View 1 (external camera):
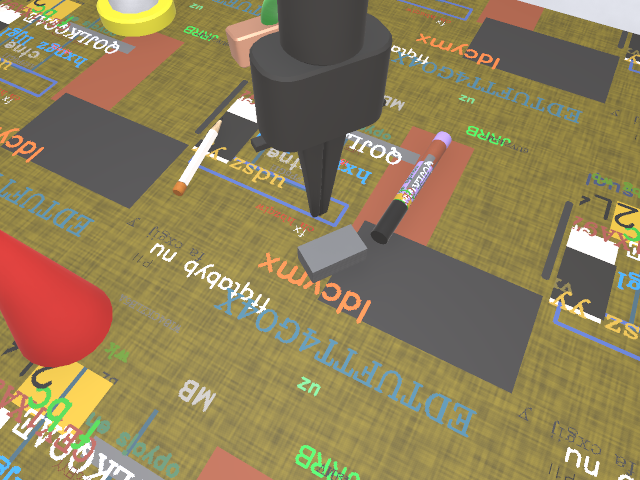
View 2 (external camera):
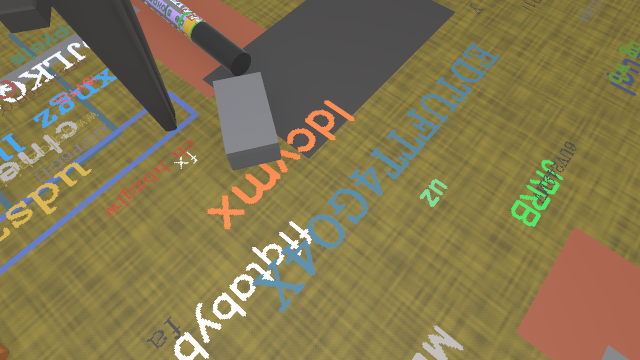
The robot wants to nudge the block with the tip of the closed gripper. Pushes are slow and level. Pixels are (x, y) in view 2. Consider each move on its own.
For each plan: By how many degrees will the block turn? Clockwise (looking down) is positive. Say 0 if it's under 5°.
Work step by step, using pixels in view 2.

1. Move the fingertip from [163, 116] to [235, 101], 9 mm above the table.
Center of mass: [246, 120]
Looking along the push, its line passes 15 mm left of the center of mass.
Pushing on the left turns it clockwise.
Answer: 20

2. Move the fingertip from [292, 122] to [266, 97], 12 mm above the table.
Center of mass: [246, 120]
Looking along the push, its line passes 17 mm right of the center of mass.
Pushing on the right turns it counterclockwise.
Answer: -9

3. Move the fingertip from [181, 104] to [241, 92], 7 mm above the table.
Center of mass: [246, 120]
Looking along the push, its line passes 22 mm left of the center of mass.
Pushing on the left turns it clockwise.
Answer: 29
